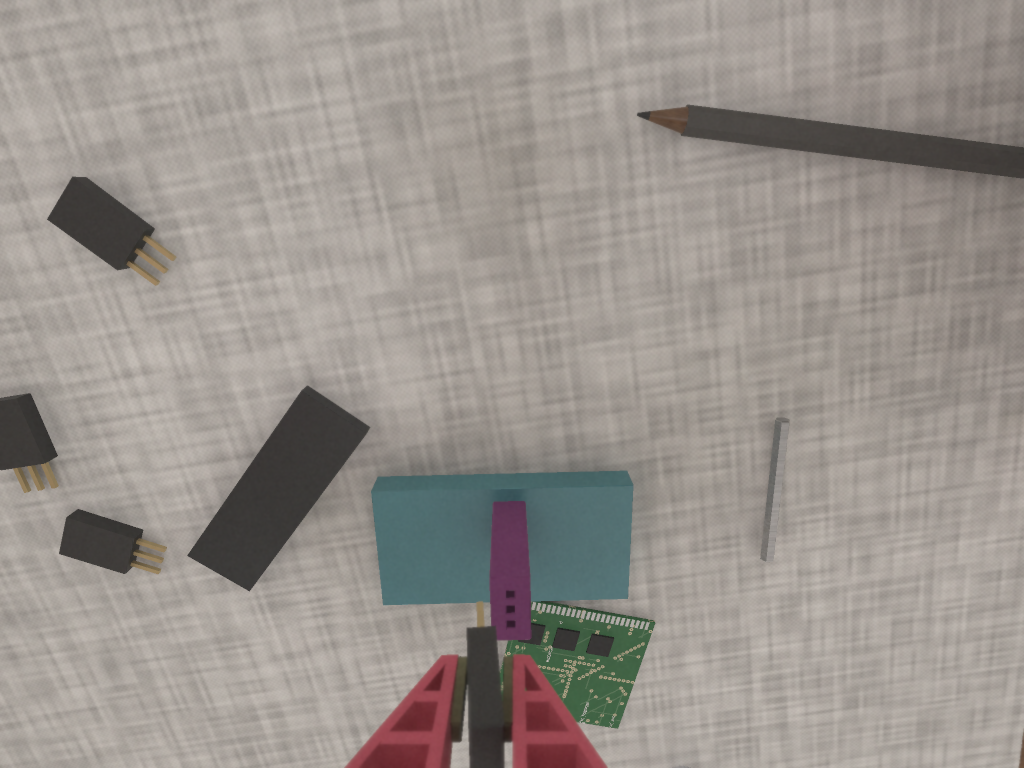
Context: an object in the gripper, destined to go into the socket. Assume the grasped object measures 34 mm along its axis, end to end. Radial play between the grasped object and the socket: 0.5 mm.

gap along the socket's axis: 27.6 mm
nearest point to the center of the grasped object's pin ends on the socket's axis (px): [511, 687]
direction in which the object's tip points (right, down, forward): [-0.09, -0.32, 0.94]
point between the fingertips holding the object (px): [486, 663]
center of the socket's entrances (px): [510, 609]
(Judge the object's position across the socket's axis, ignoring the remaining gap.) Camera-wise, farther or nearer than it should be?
Nearer
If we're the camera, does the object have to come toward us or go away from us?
away from us
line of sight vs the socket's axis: 39°
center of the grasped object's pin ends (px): [480, 622]
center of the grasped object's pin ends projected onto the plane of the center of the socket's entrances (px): [484, 553]
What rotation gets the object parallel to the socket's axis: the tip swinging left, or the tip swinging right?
right
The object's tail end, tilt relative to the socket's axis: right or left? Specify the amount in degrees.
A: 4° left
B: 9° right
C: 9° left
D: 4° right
D
